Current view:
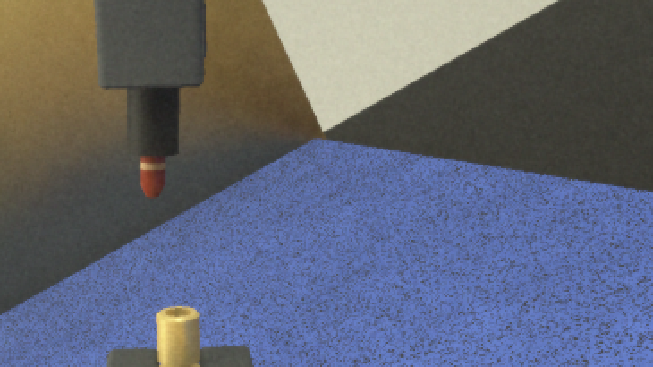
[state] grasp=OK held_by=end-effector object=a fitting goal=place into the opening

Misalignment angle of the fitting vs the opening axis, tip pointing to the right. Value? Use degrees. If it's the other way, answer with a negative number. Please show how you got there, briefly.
Tip at [152, 196]
10 mm back along its center line: [153, 132]
If it were straight, that would be at [150, 133]
The difference has a component of 2.3 px to the right
At about 6.47 px/mm, that's 2.3 / 6.47 = 0.4 mm
Its rear end leans asin(0.4 / 10) = 2° that way, so its tip points to the left
Answer: -2
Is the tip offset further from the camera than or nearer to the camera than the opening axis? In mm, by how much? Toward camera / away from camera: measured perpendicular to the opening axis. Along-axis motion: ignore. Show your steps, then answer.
Tip at [152, 196], opening at [178, 312]
Gap along the axis ≈ 18.8 mm
Pushed straight in, it lands at [156, 311]
Its miss has a component of 1.8 px further from the camera
Scale that way ≈ 1.96 px/mm
Offset = 1.8 / 1.96 = 0.9 mm
Answer: 0.9 mm further
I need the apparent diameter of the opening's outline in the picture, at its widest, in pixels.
26
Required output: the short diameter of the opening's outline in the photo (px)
8
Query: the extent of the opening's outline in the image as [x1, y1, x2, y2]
[164, 308, 191, 316]
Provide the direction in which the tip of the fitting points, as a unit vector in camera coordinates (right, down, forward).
[-0.01, 0.98, 0.21]
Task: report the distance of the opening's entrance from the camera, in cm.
17.1 cm
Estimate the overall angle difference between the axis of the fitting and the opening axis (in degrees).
2
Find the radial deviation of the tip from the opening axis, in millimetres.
3.6
